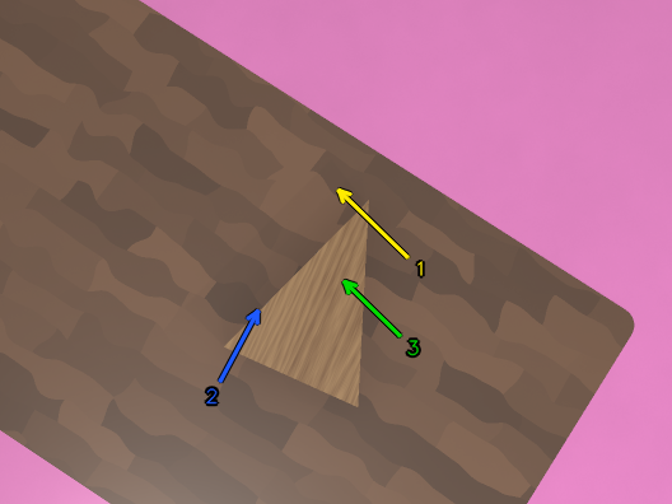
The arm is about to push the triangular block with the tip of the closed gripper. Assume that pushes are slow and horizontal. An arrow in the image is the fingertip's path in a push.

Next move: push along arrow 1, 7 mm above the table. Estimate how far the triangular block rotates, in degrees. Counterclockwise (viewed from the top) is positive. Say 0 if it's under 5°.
20
